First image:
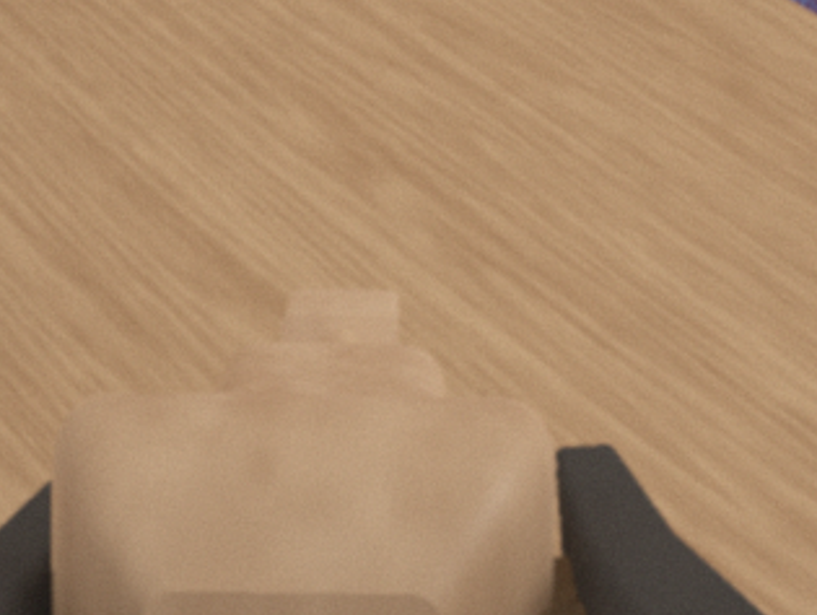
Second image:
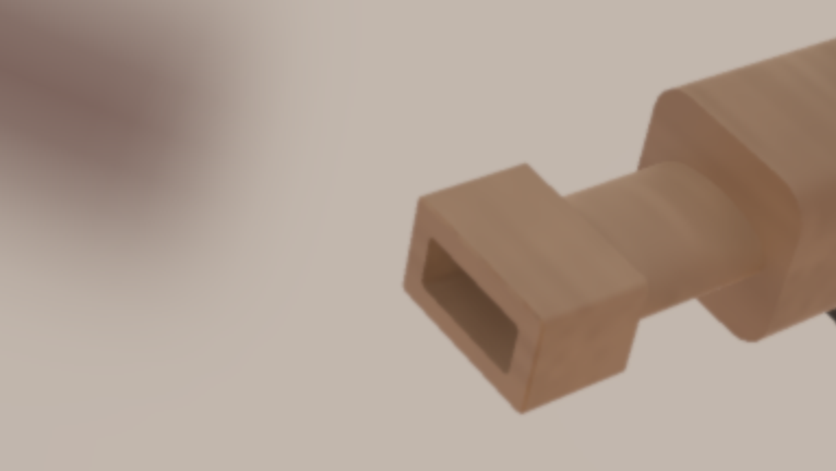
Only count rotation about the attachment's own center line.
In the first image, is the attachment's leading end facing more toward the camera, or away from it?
away
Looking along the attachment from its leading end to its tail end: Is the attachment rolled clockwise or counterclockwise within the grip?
counterclockwise
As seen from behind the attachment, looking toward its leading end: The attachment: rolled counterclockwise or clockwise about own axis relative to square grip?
clockwise
